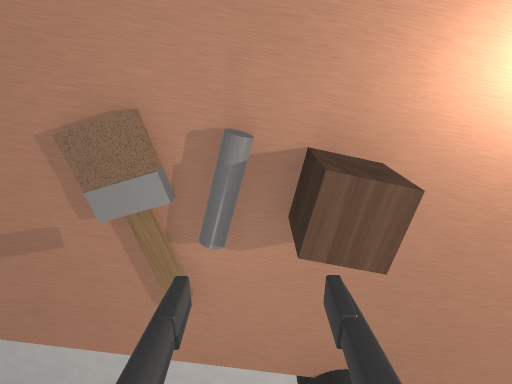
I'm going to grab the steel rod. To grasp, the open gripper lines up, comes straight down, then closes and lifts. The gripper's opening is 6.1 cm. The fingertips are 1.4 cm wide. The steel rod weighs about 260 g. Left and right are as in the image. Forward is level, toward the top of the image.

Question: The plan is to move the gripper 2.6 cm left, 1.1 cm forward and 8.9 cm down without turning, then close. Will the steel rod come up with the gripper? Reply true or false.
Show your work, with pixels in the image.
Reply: Open fingertips: [179, 195] and [263, 194]
Their height above the table: 1.8 cm
Way in: clear.
The fingers overlap it by 0.4 cm from their tips.
They meet a corner or a slope.
That's too steep for friction to hold.
Answer: false

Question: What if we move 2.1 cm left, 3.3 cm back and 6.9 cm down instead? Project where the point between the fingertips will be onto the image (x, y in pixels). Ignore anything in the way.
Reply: [227, 262]

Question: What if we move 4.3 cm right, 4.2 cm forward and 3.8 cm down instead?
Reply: [338, 176]
